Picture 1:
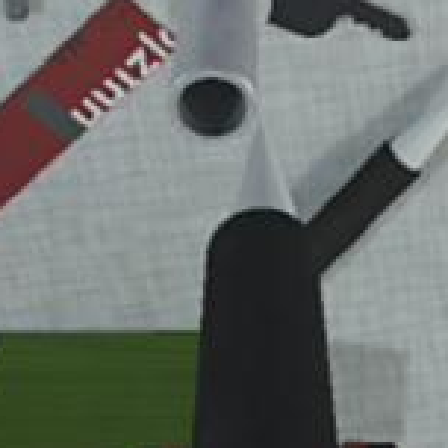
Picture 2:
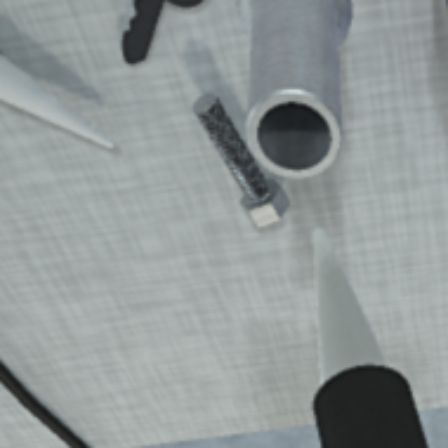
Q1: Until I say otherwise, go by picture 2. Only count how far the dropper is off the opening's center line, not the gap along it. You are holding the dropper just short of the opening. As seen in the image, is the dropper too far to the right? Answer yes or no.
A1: Yes

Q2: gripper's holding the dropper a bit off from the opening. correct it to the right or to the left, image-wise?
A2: to the left

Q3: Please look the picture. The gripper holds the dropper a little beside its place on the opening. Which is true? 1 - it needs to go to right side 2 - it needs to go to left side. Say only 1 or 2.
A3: 2

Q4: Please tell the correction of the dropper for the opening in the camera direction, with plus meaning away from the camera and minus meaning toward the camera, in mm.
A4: -7.8 mm

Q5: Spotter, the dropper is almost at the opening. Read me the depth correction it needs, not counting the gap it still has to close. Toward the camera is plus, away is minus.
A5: +7.8 mm

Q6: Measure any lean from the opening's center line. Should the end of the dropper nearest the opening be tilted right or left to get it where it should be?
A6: right

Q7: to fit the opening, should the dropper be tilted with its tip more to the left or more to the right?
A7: right
